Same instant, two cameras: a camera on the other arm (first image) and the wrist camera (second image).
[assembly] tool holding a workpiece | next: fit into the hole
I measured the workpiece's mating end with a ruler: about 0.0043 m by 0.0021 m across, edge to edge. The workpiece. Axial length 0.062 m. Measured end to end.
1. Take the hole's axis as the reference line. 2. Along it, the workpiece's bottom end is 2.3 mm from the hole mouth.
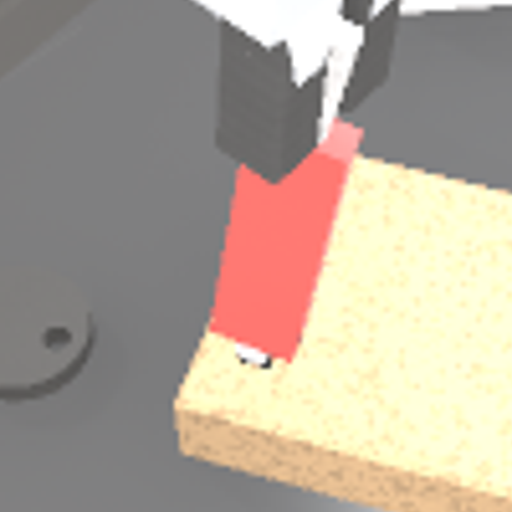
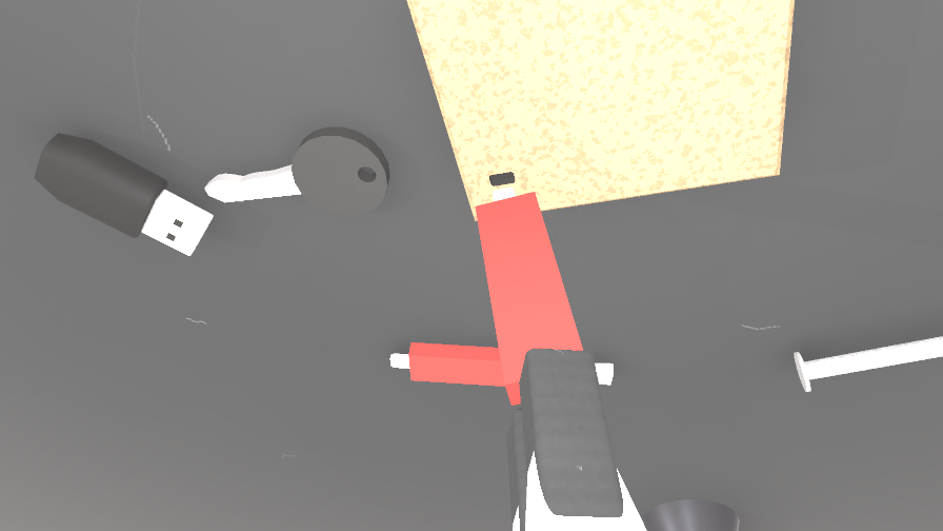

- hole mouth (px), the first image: x=256, y=357
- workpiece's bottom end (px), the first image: x=251, y=356
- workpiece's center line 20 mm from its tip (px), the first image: x=271, y=271
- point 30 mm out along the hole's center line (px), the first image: x=246, y=212
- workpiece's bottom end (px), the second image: x=503, y=191
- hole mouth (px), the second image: x=502, y=179
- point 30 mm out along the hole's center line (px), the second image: x=494, y=286
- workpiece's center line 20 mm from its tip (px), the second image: x=518, y=257
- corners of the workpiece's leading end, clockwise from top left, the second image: x=493, y=190, x=510, y=186, x=512, y=193, x=495, y=197
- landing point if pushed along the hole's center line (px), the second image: x=503, y=185
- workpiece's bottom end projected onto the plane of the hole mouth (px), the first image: x=252, y=365
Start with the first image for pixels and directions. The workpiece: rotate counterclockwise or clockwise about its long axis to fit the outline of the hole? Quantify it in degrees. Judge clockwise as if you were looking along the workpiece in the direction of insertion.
1 degree counterclockwise
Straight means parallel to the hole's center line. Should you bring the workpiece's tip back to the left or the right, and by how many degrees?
The right, 9°
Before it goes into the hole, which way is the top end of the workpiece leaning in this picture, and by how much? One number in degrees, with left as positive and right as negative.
-9°
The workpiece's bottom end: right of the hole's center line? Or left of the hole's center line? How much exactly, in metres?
0.0006 m left
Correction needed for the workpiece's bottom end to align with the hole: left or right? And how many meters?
0.0006 m right
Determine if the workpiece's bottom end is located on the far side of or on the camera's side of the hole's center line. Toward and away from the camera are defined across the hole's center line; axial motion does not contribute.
camera's side
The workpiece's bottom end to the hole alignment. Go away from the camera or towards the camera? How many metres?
0.0013 m away
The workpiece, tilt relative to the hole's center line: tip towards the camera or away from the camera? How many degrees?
4 degrees away
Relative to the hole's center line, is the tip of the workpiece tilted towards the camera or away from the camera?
away
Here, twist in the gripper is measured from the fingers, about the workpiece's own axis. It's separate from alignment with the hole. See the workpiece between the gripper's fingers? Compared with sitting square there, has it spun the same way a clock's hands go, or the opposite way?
It has spun the opposite way to a clock's hands, by 19°.
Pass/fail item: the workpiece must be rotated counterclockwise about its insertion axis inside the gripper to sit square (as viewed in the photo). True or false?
False
